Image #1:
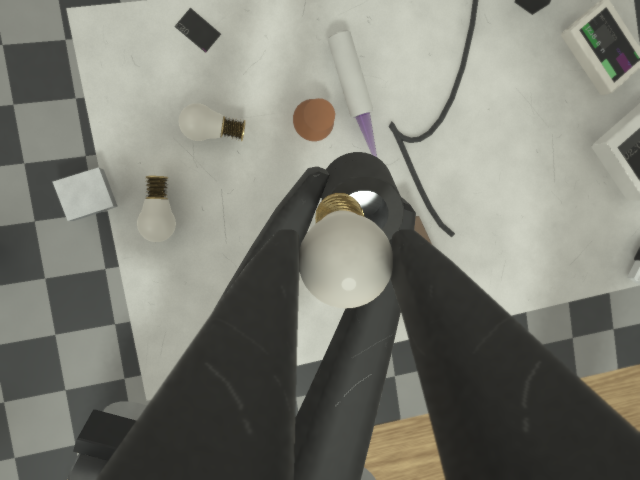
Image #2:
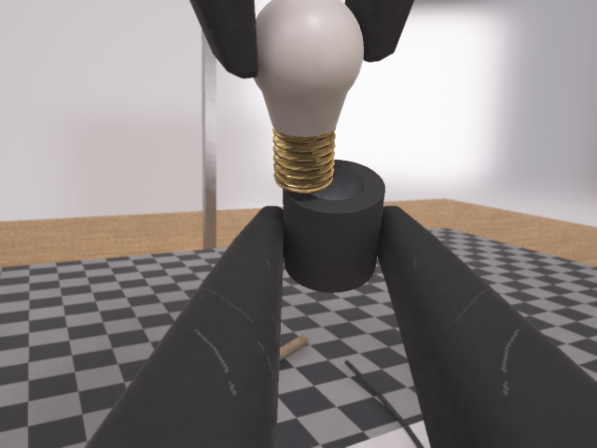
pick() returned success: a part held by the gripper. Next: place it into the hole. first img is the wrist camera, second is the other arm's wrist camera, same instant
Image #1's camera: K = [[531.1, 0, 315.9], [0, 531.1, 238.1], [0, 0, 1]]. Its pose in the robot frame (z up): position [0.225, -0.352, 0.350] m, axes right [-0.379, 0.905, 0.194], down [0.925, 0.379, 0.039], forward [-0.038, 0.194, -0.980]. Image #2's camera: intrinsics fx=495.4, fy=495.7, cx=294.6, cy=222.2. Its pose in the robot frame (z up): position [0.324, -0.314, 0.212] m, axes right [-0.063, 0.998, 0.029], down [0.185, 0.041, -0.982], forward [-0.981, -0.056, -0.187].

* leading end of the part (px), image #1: x=339, y=214
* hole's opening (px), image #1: x=363, y=214
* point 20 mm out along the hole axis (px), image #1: x=370, y=244
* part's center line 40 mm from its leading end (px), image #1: x=348, y=284
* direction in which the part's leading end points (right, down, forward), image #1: [-0.02, -0.43, 0.90]
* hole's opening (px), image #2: x=333, y=182
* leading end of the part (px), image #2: x=303, y=178
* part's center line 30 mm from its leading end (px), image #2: x=305, y=46
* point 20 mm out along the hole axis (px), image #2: x=338, y=101
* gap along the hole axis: 2.1 mm
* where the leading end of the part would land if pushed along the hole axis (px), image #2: x=303, y=186
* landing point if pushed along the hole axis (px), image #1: x=338, y=211
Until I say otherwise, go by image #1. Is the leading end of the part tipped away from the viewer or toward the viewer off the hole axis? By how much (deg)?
0°
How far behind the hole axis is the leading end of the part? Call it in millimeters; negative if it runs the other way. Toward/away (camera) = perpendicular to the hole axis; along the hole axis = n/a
-2.4
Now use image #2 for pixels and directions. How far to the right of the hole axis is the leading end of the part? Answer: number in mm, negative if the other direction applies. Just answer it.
-7.0
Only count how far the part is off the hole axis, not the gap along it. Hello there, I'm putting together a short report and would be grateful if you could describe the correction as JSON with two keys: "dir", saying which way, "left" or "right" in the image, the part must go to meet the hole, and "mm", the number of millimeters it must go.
{"dir": "right", "mm": 7.0}
